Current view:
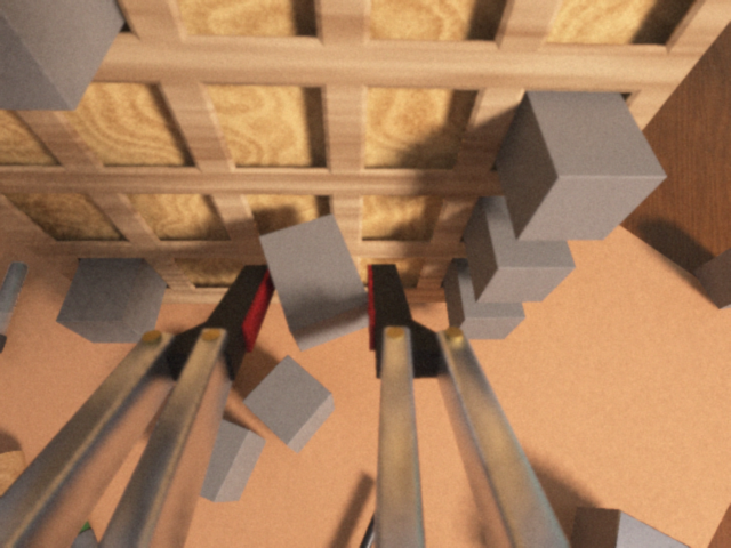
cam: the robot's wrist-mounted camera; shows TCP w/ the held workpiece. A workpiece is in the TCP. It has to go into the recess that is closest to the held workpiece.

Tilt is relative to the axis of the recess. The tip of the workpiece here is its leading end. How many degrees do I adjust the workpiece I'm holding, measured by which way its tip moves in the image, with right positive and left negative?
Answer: 21°
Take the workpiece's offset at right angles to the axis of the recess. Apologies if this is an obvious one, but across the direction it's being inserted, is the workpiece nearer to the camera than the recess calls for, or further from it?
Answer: nearer
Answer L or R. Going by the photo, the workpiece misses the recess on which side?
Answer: R
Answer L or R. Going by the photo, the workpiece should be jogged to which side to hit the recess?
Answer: L
